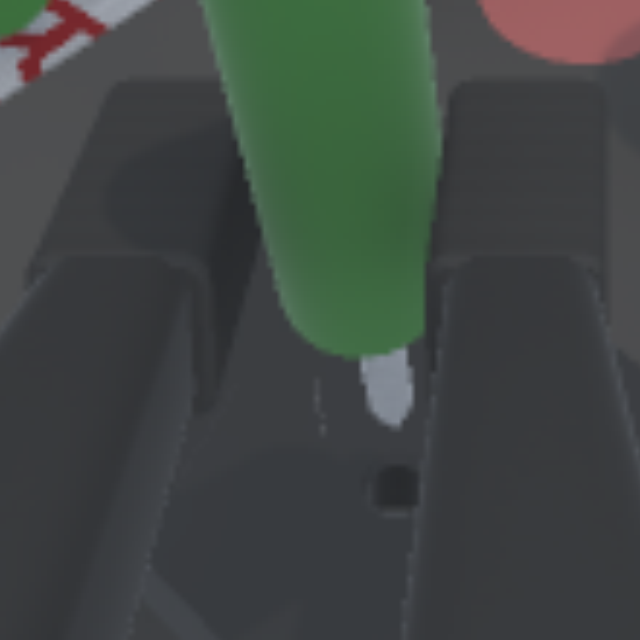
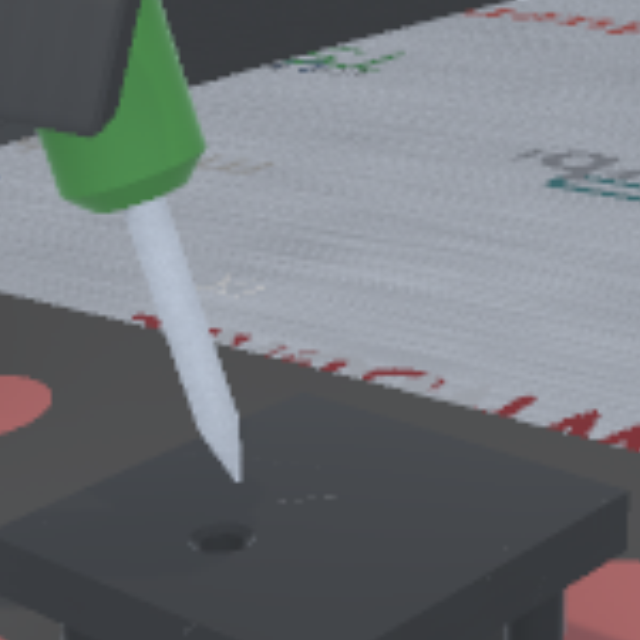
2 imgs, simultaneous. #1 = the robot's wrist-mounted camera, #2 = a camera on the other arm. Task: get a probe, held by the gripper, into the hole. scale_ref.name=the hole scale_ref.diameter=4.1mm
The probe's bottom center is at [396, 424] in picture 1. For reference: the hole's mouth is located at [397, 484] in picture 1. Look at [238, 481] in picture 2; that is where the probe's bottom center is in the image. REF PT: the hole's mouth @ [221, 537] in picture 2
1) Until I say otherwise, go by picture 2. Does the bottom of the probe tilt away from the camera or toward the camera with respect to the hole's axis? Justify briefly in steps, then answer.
If it were straight, the probe would be seen about 66° from end-on
It's seen about 72° from end-on
Its back end leans 72 - 66 = 6° away from the camera, so its bottom points toward the camera
Final answer: toward
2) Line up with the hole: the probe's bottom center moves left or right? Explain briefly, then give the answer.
Bottom at [238, 481], hole at [221, 537]
Gap along the axis ≈ 4.8 mm
Pushed straight in, it lands at [242, 535]
Its miss has a component of 20.8 px right
Scale that way ≈ 12.48 px/mm
Offset = 20.8 / 12.48 = 1.7 mm
Final answer: left
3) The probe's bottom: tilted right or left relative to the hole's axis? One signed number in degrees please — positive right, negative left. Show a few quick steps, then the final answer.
Bottom at [238, 481]
20 mm back along its center line: [157, 244]
If it were straight, that would be at [223, 237]
The difference has a component of 66.8 px left
At about 13.33 px/mm, that's 66.8 / 13.33 = 5.0 mm
Its back end leans asin(5.0 / 20) = 14° that way, so its bottom points right
Final answer: 14
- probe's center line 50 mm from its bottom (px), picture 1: [331, 80]
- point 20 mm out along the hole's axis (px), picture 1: [400, 306]
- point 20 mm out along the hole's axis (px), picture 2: [205, 299]
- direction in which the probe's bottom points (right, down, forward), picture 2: [0.25, 0.85, 0.46]
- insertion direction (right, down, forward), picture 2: [-0.01, 0.86, 0.51]
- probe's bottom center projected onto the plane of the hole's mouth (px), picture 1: [395, 464]
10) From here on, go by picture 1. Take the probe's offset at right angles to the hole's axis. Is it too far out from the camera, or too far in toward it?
Too far out from the camera, 1.7 mm.
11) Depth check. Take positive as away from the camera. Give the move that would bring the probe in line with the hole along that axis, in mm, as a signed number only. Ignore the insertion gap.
-1.7
